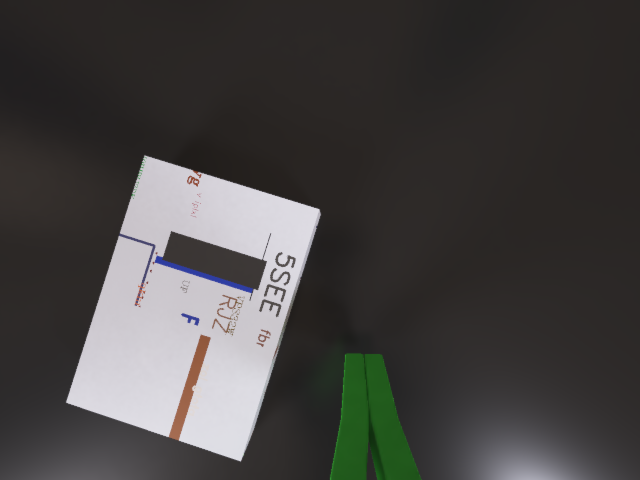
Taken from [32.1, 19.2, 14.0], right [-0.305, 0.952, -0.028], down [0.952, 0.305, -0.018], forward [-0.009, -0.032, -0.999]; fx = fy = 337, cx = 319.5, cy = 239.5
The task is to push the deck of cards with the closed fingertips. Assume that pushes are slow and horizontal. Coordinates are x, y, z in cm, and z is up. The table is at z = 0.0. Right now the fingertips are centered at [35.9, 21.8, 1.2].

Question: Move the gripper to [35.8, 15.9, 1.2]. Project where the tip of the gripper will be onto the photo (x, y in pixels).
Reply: [214, 313]

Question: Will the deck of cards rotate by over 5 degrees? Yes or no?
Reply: No
